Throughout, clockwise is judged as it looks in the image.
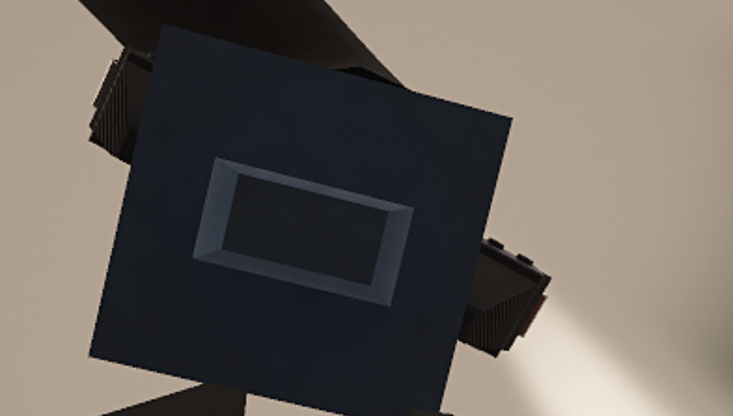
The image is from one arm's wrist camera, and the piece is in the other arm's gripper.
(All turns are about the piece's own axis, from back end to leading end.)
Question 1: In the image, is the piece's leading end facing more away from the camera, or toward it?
Toward
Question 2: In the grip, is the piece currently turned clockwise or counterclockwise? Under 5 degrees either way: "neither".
Counterclockwise
